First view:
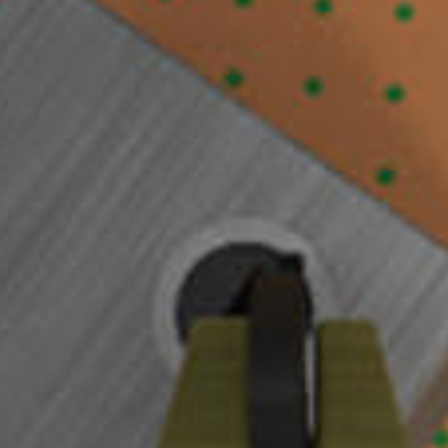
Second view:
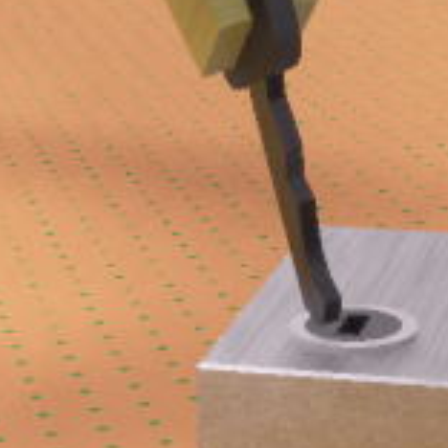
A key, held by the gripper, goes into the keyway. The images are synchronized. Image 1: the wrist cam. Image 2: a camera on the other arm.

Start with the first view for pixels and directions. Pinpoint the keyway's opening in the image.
x=244, y=312

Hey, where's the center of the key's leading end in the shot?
x=291, y=283

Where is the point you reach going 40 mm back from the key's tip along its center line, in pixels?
x=284, y=420

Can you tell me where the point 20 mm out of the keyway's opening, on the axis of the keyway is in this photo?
x=198, y=300

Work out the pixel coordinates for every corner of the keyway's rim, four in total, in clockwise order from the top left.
x=256, y=265, x=284, y=285, x=232, y=359, x=204, y=339

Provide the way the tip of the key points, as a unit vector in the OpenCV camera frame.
[-0.02, -0.15, 0.99]

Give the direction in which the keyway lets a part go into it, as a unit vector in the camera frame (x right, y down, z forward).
[0.15, 0.18, 0.97]

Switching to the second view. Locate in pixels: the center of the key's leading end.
x=328, y=322

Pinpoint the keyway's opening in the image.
x=353, y=324

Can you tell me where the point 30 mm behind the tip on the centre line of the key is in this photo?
x=273, y=107

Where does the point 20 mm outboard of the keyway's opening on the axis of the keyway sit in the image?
x=358, y=183

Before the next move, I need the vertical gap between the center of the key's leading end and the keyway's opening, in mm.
1.8 mm

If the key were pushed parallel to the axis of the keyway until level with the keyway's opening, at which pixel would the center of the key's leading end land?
x=328, y=335

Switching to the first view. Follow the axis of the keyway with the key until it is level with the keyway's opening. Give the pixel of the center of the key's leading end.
x=294, y=285

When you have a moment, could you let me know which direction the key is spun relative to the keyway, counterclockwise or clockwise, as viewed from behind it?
Counterclockwise

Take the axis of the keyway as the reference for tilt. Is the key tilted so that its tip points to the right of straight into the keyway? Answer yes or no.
no

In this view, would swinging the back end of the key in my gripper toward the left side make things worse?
No

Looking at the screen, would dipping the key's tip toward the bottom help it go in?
Yes

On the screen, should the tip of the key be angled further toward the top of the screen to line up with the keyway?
No

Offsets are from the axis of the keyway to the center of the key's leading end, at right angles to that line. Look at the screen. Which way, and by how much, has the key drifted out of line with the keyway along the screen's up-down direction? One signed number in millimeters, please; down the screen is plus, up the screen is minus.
-2.6 mm

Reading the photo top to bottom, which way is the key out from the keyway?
Toward the top

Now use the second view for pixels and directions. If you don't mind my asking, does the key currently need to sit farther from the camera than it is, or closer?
farther
